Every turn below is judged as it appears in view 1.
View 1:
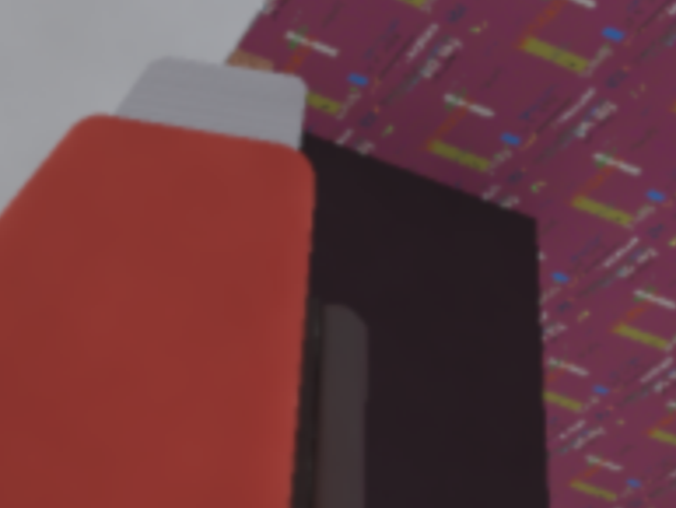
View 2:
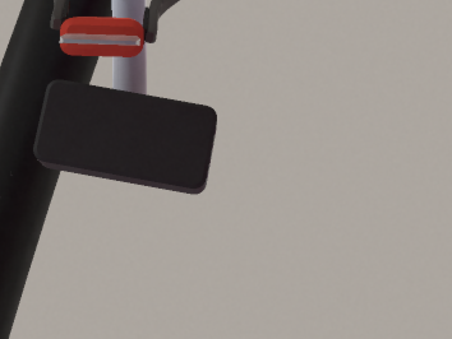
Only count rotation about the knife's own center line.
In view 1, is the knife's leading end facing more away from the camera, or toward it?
Away
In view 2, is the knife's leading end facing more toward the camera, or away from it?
Toward
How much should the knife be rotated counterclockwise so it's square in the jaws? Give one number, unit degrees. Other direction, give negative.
6.3
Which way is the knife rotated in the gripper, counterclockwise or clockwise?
Clockwise
